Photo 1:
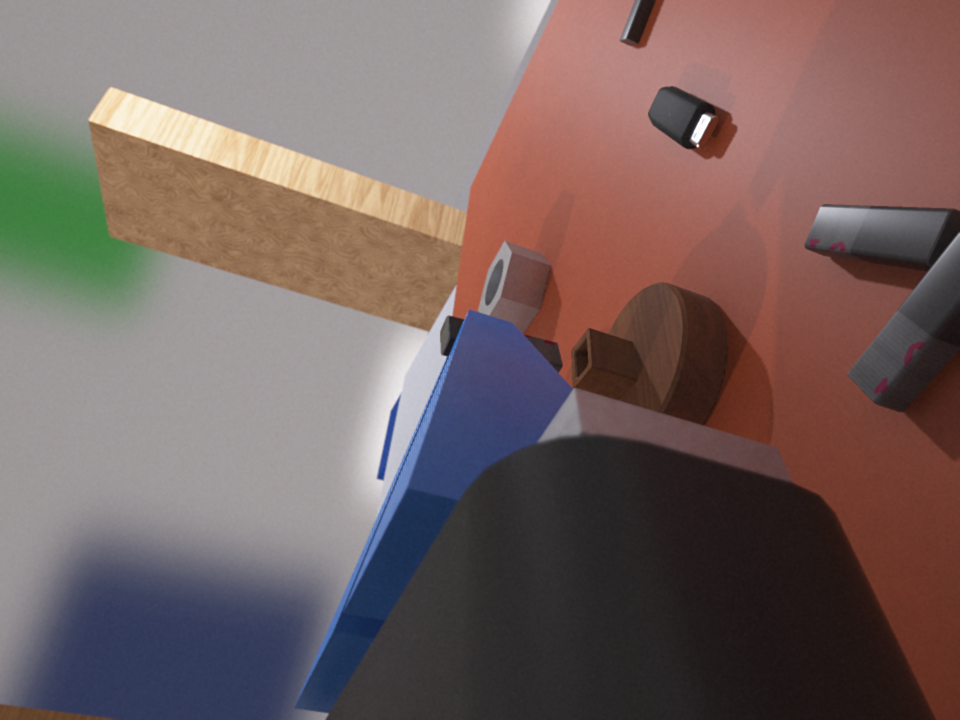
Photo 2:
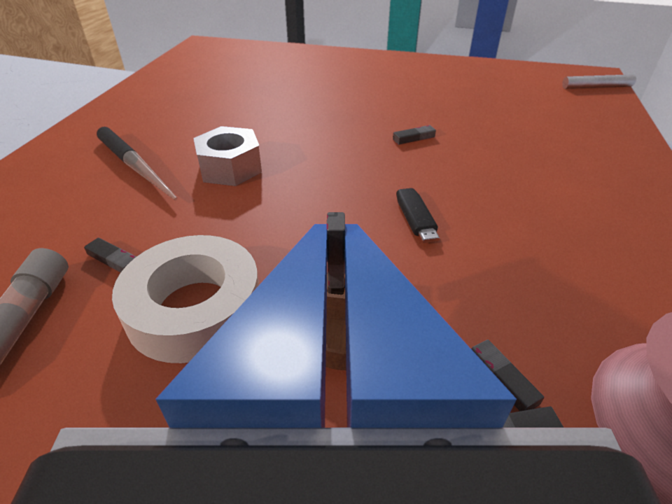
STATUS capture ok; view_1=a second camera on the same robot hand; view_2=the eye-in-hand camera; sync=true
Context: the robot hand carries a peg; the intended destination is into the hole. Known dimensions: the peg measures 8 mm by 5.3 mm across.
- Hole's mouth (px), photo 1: [581, 357]
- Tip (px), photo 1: [555, 361]
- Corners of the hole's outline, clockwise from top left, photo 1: [586, 336], [587, 364], [576, 379], [574, 351]
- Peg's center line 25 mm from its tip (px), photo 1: [447, 335]
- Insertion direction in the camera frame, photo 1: [0.93, 0.27, 0.24]
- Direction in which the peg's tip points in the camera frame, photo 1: [0.93, 0.22, 0.30]
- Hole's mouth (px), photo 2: [337, 285]
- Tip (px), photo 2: [336, 278]
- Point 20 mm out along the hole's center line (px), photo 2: [337, 240]
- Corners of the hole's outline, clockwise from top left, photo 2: [331, 275], [346, 277], [343, 294], [327, 292]
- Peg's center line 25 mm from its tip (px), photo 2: [335, 222]
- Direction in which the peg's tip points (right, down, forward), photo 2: [0.00, 0.69, 0.72]
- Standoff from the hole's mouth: 7 mm
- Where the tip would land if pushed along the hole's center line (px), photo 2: [336, 292]
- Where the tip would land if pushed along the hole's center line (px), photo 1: [582, 369]
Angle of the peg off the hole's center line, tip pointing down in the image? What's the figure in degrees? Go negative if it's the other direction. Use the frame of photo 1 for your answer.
-3
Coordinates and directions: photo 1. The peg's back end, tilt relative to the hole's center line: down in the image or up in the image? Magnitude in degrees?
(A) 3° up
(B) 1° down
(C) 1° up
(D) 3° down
D
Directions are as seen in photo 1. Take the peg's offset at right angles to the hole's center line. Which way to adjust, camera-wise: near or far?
Far.
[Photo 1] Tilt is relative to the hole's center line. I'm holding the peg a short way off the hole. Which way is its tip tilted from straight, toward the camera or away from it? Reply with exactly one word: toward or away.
away
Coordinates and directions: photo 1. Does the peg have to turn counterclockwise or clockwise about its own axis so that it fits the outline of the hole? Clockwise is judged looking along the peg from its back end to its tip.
Clockwise
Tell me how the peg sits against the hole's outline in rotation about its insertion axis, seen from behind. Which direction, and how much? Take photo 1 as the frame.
Counterclockwise, 9 degrees
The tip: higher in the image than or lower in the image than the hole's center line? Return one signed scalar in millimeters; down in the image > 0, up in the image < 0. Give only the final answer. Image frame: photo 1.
2
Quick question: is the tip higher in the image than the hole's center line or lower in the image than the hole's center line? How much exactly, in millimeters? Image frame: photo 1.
Lower, 2 mm
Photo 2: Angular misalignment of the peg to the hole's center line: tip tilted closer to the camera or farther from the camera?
Farther
